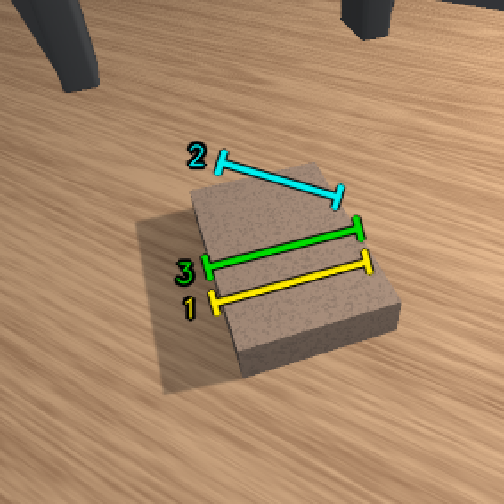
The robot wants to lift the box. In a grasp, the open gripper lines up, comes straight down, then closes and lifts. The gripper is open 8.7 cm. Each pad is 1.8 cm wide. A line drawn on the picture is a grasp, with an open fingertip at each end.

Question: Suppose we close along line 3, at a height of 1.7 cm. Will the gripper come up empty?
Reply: No
